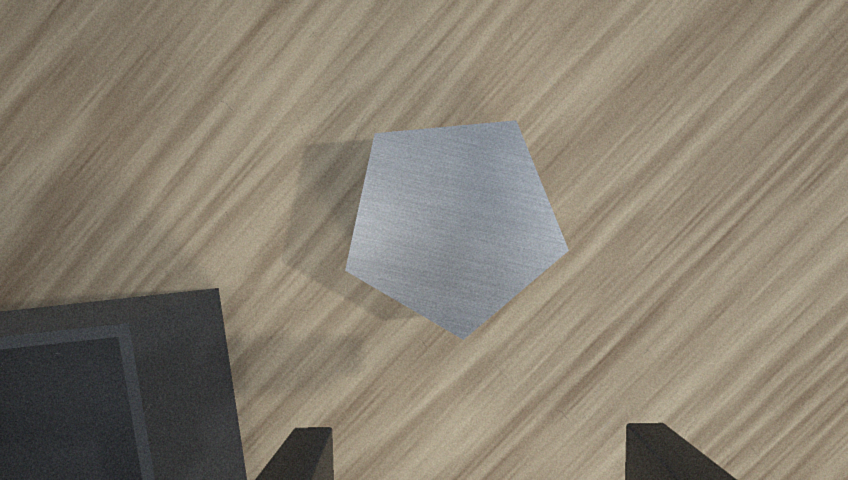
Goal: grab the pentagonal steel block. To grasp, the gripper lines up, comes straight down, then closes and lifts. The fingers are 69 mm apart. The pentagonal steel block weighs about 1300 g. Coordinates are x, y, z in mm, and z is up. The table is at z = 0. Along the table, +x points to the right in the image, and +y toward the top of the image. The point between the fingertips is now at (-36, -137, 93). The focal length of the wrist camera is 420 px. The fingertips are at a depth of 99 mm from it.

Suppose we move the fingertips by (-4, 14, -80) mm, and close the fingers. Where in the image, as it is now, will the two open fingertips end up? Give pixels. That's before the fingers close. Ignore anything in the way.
(364, 315) and (528, 313)

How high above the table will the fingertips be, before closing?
14 mm

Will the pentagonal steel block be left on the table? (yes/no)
yes

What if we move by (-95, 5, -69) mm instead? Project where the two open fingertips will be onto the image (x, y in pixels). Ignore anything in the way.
(132, 342) and (304, 340)

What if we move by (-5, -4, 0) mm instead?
(313, 475) and (604, 471)

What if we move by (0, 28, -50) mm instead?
(362, 296) and (560, 293)

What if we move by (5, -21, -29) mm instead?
(372, 466) and (595, 464)

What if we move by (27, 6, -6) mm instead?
(448, 420) and (725, 416)
